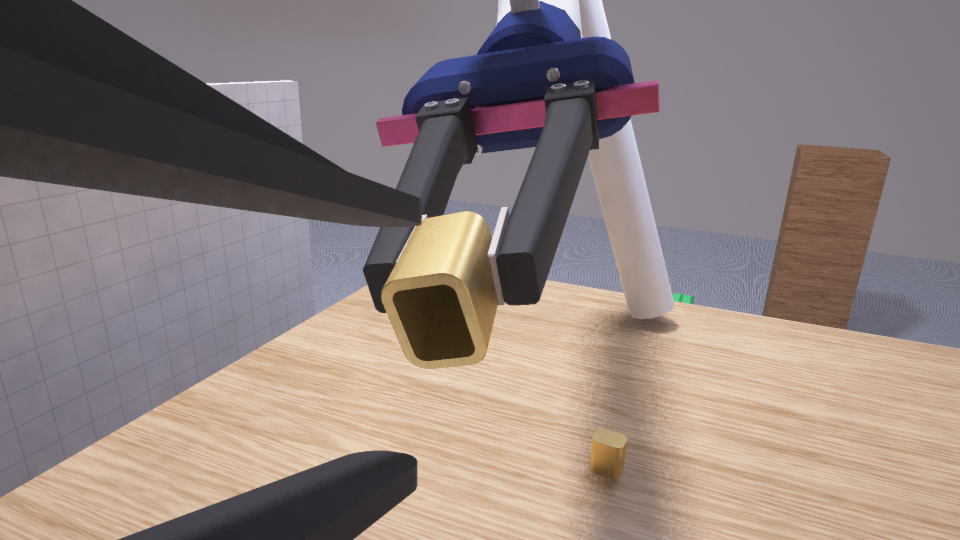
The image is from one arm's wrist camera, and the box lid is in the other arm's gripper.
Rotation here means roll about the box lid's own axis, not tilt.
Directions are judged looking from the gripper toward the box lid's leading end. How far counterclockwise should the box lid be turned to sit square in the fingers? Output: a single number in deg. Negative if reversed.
5
